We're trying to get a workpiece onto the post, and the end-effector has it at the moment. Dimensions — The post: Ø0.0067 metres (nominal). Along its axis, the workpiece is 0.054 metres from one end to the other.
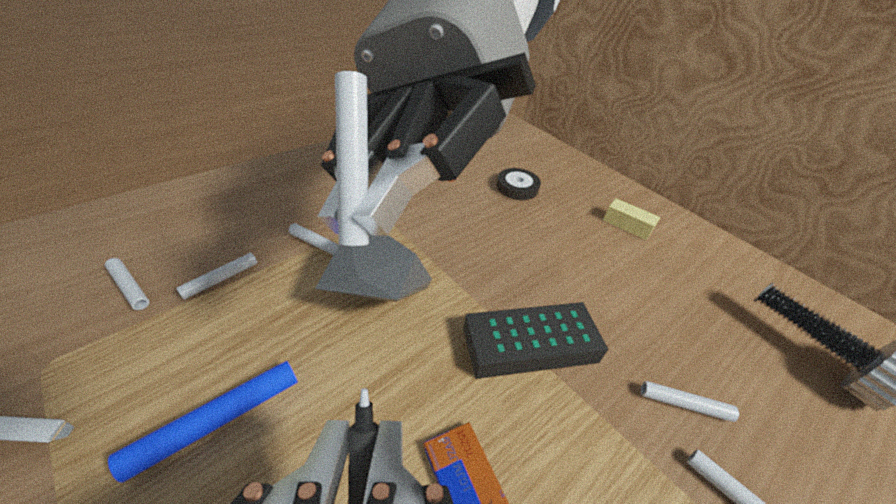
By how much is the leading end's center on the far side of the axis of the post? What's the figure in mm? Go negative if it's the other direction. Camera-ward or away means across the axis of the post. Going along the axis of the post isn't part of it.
0.9
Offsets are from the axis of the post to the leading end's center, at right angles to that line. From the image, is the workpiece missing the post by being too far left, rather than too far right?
Yes
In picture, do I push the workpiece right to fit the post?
Yes
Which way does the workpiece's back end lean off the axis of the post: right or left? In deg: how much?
Left, 1°
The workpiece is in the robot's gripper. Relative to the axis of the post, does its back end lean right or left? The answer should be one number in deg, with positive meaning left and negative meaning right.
1
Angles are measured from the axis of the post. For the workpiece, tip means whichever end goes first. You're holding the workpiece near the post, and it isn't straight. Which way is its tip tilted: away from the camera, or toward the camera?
away
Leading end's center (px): (353, 244)
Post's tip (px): (364, 389)
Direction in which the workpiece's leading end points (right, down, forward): [-0.01, 0.99, 0.12]
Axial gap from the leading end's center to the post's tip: 50.3 mm
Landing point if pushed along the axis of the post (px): (353, 389)
